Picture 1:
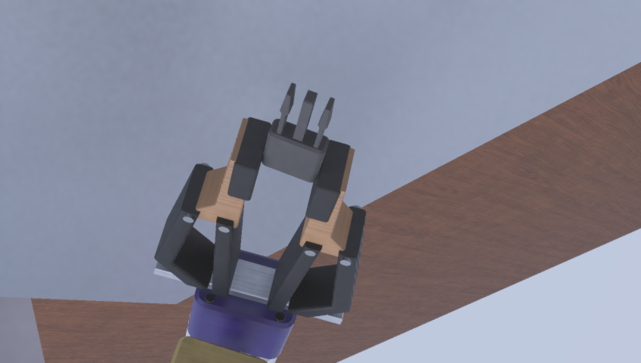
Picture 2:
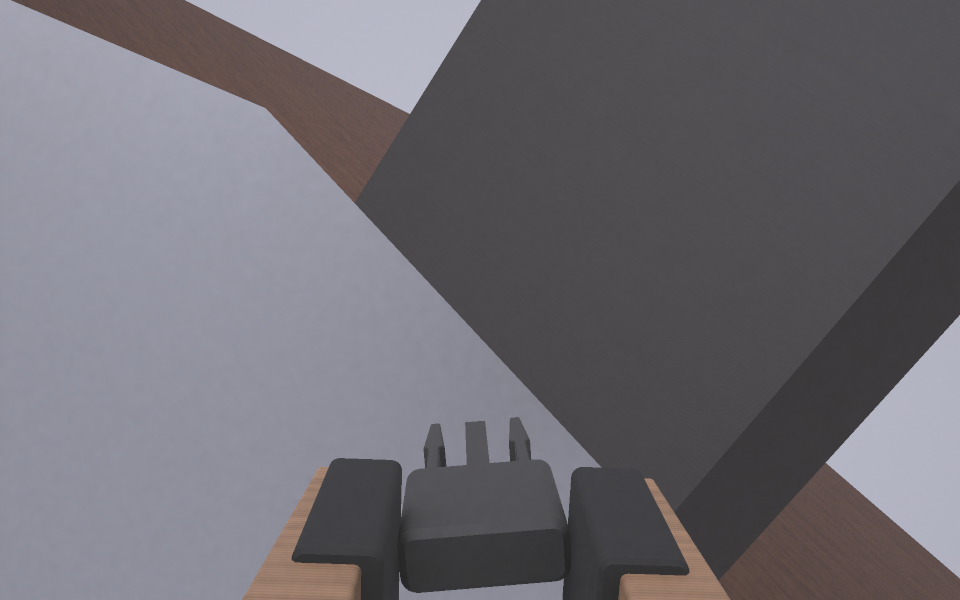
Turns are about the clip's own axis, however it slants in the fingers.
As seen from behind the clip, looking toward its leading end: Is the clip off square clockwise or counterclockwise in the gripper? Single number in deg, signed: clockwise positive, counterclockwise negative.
-7
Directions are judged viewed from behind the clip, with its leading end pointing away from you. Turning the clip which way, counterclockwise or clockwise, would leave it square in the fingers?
Clockwise
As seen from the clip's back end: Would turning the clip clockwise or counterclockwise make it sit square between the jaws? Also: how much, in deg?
Clockwise, 7°
